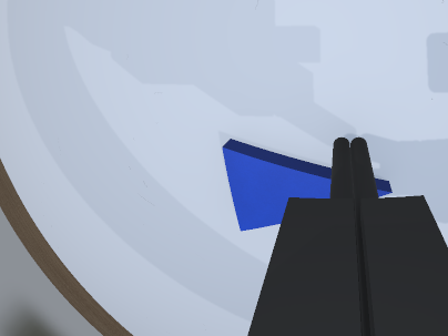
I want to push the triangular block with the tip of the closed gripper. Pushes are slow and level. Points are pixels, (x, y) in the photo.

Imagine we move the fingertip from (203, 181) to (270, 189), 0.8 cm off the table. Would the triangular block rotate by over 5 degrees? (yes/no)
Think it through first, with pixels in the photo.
In the photo, it goes mostly right.
The center of mass is at (284, 189).
The push's line passes through the center of mass.
Pushing right, through the center of mass, slides it with almost no turn.
Answer: no
